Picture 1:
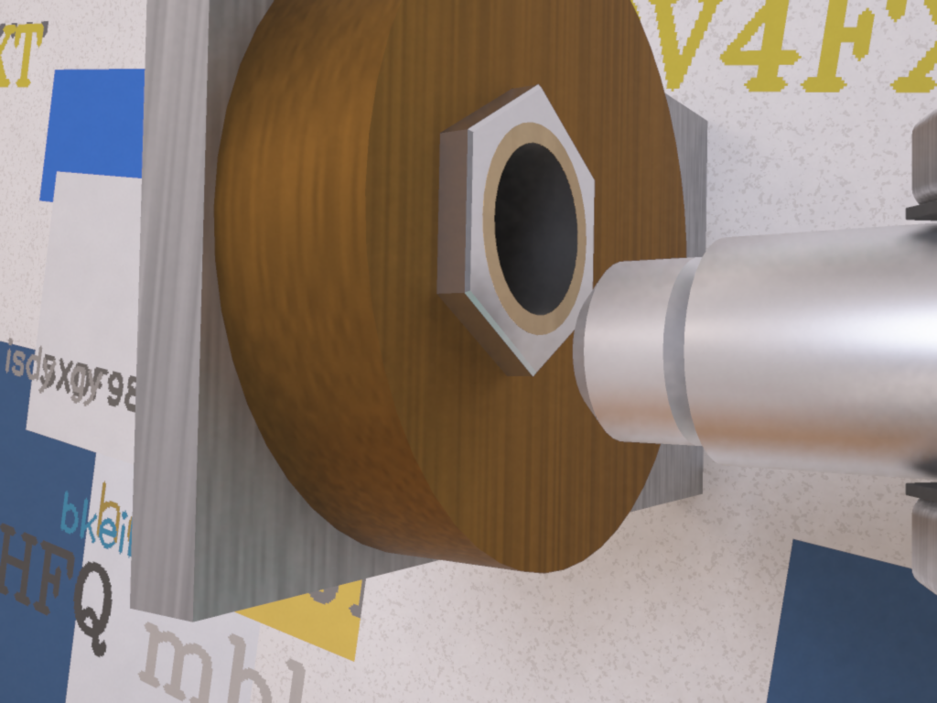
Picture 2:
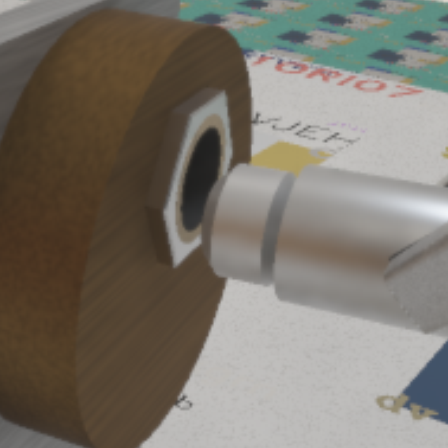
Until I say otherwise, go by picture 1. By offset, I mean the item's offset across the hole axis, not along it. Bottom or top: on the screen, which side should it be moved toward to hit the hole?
top

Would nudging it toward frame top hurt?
No

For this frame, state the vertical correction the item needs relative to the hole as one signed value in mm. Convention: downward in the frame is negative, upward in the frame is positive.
+13.5 mm

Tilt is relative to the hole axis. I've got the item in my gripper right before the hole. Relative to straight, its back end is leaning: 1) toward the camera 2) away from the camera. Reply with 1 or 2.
1

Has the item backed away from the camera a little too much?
No
